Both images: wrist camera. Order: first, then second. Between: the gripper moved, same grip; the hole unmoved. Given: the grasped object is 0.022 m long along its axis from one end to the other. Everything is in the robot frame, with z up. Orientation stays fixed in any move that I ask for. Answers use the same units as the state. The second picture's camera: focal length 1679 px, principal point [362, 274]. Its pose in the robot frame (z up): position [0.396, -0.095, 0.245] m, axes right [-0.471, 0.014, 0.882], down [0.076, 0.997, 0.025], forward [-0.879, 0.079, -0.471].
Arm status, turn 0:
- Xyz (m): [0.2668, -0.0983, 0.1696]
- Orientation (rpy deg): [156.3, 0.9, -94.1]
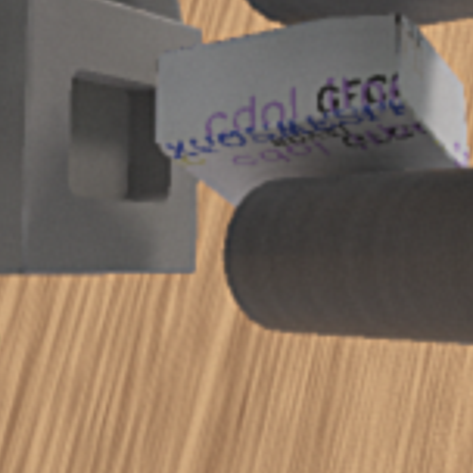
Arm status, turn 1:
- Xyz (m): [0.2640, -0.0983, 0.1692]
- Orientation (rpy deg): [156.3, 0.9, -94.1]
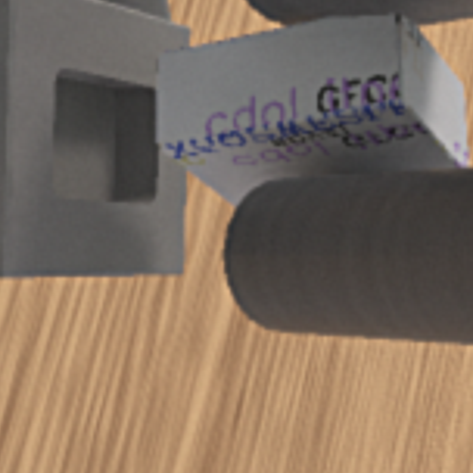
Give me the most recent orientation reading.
[156.3, 0.9, -94.1]
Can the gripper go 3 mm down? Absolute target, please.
[0.2640, -0.0983, 0.1662]
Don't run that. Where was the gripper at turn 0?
[0.2668, -0.0983, 0.1696]
